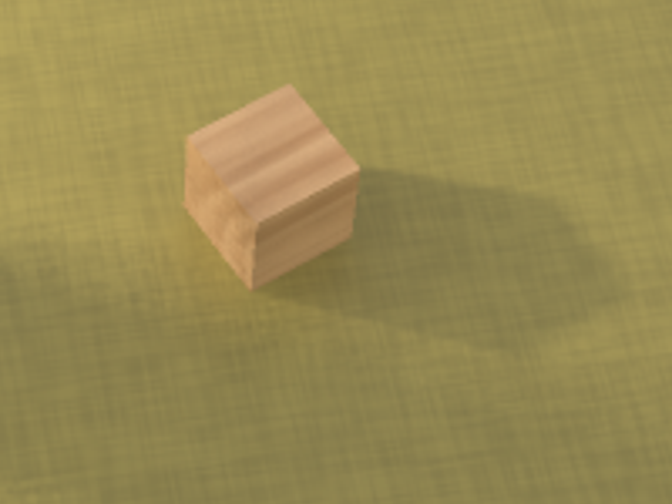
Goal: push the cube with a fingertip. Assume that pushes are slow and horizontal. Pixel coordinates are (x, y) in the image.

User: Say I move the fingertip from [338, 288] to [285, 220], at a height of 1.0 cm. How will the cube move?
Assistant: It slides along with almost no turn.
